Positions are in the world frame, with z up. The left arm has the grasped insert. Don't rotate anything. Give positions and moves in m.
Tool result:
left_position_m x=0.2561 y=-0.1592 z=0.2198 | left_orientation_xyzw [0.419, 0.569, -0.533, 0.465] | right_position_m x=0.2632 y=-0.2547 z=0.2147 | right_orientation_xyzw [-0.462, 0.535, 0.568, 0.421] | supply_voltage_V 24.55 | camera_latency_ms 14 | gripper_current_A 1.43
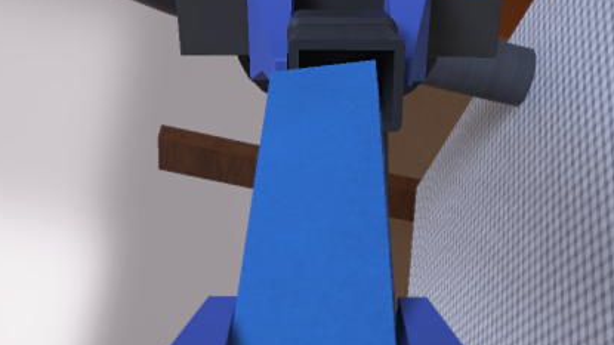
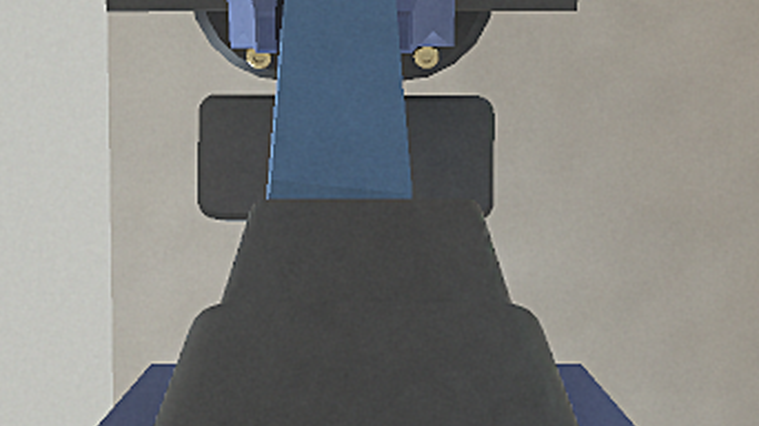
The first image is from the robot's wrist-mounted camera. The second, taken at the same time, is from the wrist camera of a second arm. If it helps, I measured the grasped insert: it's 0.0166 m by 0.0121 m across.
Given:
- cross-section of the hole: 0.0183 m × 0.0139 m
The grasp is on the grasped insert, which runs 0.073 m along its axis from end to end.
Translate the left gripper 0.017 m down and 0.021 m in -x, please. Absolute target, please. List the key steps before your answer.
Now at x=0.2561 y=-0.1592 z=0.2198
Move by x=-0.0210 y=0.0000 z=-0.0170
x: 0.2561 - 0.0210 = 0.2351
y: -0.1592 + 0.0000 = -0.1592
z: 0.2198 - 0.0170 = 0.2028
Answer: x=0.2351 y=-0.1592 z=0.2028
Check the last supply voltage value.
24.55 V
